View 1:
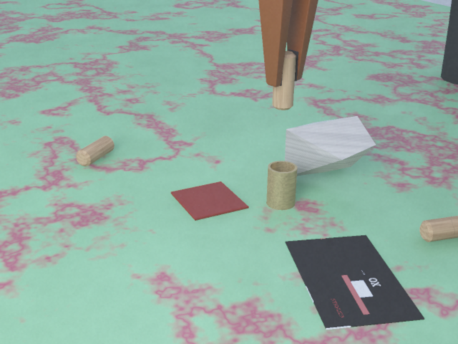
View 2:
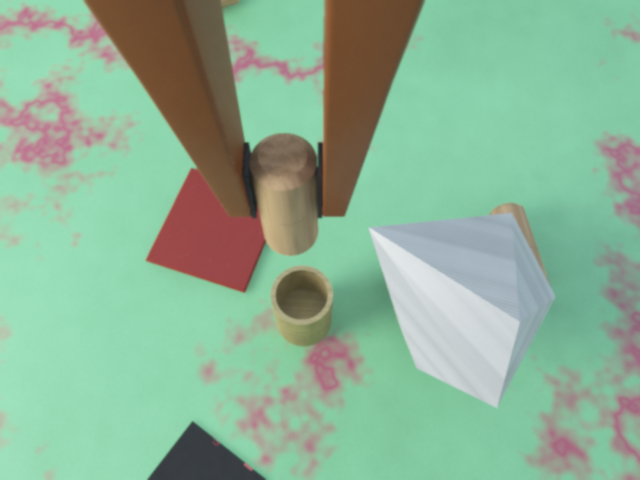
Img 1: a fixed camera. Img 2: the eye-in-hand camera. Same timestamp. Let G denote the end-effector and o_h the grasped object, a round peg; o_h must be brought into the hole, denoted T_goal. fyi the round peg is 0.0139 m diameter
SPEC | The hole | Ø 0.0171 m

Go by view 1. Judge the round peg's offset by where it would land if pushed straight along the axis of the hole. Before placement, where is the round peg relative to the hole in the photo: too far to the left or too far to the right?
It's too far to the left.
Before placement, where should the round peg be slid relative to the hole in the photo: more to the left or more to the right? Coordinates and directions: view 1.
It should be slid more to the right.
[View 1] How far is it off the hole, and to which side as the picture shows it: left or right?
2.1 mm to the left
